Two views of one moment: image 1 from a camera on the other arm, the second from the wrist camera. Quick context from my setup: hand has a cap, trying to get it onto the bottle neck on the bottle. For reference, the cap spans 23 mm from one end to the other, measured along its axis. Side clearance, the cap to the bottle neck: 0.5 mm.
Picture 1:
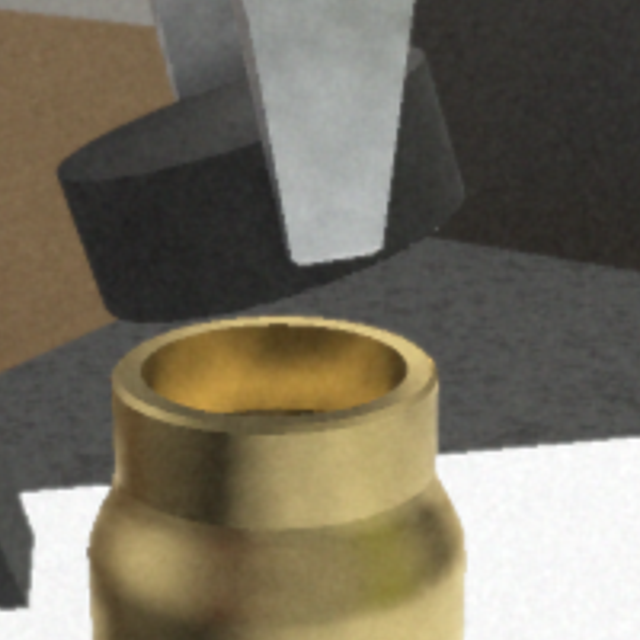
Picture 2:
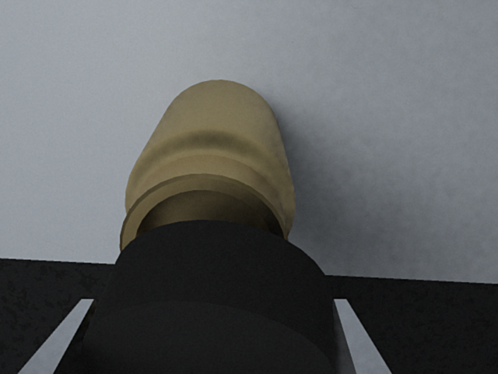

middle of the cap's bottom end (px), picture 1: [284, 247]
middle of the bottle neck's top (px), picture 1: [274, 367]
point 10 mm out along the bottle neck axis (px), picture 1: [273, 310]
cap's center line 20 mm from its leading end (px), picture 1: [245, 129]
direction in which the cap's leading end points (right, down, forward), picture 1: [0.30, 0.90, 0.31]
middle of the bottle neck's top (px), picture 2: [204, 253]
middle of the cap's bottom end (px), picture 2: [221, 297]
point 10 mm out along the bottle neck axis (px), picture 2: [201, 271]
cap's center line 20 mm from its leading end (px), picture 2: [209, 365]
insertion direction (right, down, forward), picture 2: [-0.01, -0.42, 0.91]
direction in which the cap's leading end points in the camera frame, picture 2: [0.10, -0.65, 0.76]
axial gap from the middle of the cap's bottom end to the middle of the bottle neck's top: 23 mm
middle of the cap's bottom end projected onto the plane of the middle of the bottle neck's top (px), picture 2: [224, 252]
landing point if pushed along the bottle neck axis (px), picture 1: [285, 380]
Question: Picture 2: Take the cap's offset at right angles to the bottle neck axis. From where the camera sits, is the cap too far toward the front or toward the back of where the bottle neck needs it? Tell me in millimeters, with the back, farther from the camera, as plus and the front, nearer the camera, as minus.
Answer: -1 mm
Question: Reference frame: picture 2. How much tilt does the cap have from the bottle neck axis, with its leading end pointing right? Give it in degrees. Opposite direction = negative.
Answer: 4
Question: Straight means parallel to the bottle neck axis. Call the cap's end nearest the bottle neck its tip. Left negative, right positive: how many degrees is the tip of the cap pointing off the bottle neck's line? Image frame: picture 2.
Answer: 4°
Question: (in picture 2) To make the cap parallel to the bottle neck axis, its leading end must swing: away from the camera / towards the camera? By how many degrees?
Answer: away, 17°
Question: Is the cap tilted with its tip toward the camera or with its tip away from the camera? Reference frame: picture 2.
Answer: It's tilted 17° with its tip toward the camera.
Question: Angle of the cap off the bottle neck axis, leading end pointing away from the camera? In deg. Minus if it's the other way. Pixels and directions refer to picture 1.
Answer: -2
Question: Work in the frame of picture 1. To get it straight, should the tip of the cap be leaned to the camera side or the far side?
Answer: Lean it 2° to the far side.
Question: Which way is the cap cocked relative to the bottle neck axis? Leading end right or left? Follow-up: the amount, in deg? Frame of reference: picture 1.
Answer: right, 17°
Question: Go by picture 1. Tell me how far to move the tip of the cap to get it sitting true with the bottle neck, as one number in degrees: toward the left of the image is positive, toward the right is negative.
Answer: 17°
